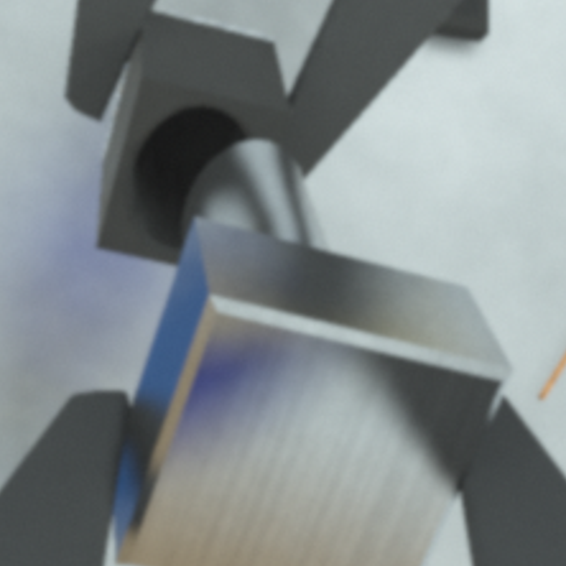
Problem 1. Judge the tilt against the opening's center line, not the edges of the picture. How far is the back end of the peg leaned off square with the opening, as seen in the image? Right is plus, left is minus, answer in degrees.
3°
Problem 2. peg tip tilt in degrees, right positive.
-3
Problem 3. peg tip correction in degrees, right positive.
3
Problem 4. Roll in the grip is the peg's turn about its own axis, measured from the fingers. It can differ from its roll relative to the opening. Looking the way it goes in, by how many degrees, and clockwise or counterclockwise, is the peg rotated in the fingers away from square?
It's rotated 19° clockwise away from square.
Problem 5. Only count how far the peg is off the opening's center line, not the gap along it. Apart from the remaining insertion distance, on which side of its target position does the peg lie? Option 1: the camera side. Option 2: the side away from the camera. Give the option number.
2
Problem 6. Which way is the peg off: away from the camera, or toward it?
away
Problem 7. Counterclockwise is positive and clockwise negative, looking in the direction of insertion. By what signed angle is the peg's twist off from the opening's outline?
-3°
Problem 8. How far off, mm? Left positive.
-6.7 mm
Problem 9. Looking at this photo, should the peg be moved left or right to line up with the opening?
It should be moved left.
